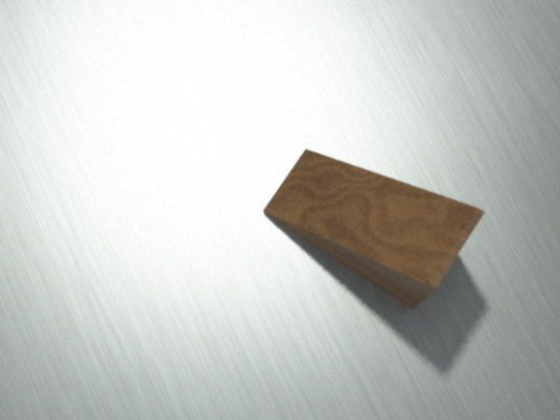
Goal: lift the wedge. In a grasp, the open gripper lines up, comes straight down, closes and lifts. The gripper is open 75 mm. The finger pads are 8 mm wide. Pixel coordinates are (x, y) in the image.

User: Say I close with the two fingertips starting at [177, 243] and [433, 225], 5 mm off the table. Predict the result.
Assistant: A finger hits the wedge on the way in.
